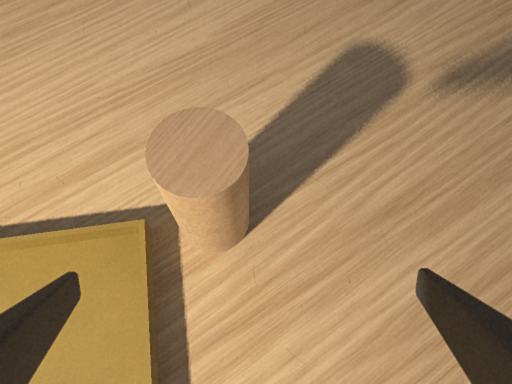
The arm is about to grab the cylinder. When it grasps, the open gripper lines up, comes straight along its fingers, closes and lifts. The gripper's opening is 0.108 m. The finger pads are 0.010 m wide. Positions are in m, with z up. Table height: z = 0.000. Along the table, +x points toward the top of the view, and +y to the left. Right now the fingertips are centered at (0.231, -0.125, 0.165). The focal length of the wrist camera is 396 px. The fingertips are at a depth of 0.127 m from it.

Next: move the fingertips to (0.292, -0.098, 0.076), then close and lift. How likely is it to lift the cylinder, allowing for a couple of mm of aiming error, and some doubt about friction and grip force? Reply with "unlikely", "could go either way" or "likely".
could go either way

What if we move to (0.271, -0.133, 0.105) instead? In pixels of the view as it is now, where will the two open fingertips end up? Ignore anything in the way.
(159, 221) and (375, 220)

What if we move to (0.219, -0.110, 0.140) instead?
(61, 327) and (356, 324)
